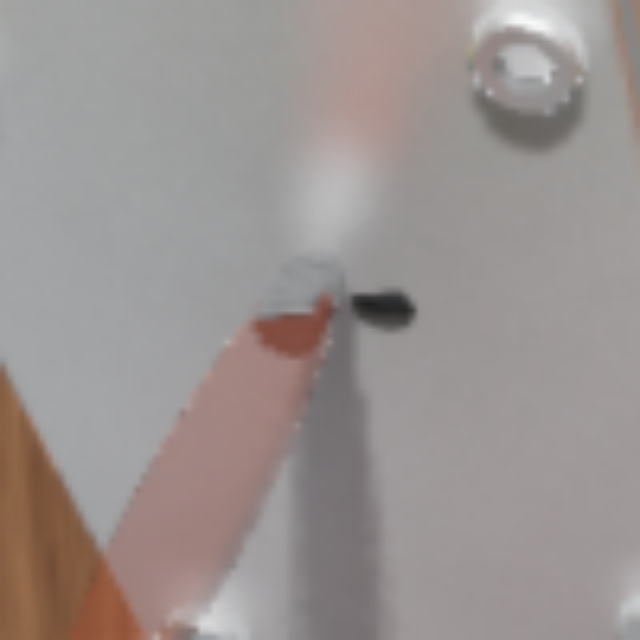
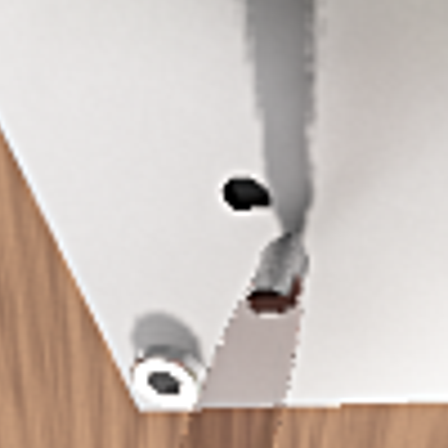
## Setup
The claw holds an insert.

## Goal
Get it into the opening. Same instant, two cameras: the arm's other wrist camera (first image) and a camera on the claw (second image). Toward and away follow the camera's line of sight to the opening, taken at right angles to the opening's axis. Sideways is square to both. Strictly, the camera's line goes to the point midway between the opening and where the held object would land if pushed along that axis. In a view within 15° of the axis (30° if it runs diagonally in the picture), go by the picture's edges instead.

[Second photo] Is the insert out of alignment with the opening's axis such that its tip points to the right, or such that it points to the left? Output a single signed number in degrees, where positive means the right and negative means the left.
-4
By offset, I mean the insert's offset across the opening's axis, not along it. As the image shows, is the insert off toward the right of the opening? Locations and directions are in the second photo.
Yes
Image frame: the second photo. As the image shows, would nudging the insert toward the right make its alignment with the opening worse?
Yes
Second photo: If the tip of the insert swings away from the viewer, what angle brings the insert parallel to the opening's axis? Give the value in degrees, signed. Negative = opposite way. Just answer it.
6
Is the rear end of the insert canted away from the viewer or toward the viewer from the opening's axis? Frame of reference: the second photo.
Away
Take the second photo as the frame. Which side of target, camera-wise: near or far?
Far.
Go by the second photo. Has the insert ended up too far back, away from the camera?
Yes
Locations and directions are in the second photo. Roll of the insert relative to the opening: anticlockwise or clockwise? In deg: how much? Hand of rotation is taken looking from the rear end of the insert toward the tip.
Unclear from this view: probably between 18 degrees clockwise and 12 degrees anticlockwise. A closer look or another angle would help.
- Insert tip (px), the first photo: [323, 258]
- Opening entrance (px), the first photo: [383, 307]
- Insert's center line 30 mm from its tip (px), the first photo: [177, 542]
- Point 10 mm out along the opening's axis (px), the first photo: [351, 406]
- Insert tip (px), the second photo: [291, 239]
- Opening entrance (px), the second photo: [247, 197]
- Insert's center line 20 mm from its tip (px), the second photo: [241, 398]
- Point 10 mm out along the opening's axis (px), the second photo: [214, 260]
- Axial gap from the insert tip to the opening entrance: 0.2 mm
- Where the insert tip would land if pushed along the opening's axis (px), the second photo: [292, 238]
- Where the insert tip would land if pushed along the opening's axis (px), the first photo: [324, 256]
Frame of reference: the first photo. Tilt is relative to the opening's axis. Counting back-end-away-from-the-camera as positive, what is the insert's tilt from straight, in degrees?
-6 degrees
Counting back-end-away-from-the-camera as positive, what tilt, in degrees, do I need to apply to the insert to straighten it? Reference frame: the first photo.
6 degrees
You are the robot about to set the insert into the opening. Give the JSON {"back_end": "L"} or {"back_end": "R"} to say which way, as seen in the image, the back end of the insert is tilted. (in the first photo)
{"back_end": "L"}
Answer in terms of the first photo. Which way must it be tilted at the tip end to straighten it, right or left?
left
